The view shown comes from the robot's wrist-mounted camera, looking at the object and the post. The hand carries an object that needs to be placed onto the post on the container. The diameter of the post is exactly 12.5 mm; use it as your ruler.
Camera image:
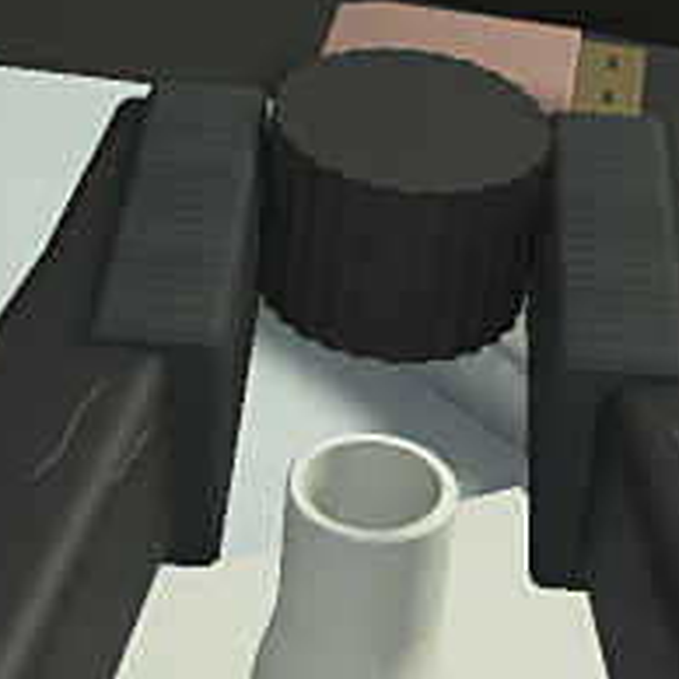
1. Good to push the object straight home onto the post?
Not yet. Shift the object 2.2 mm away from the viewer. Then guide it straight on.
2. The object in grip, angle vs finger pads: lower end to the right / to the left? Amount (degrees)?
Left, 3°
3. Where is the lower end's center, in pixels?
(390, 283)
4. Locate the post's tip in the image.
(372, 484)
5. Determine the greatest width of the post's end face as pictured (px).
171 px
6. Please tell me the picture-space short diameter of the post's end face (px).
108 px
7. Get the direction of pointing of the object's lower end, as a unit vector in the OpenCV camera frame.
[-0.14, 0.84, 0.52]
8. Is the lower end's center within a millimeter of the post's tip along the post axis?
No
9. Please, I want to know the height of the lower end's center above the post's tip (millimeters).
19.3 mm
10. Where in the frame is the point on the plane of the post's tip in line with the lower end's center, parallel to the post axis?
(368, 504)
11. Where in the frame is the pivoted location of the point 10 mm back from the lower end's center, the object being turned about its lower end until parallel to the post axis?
(402, 157)
